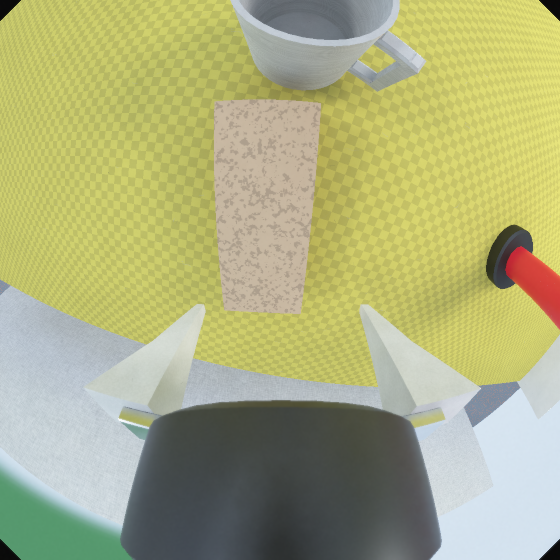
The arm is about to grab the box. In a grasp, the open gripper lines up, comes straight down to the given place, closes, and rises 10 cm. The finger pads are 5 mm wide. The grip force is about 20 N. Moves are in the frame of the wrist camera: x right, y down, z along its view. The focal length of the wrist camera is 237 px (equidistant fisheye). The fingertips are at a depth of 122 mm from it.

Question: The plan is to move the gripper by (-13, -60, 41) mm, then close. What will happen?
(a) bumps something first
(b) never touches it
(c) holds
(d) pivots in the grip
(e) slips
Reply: c
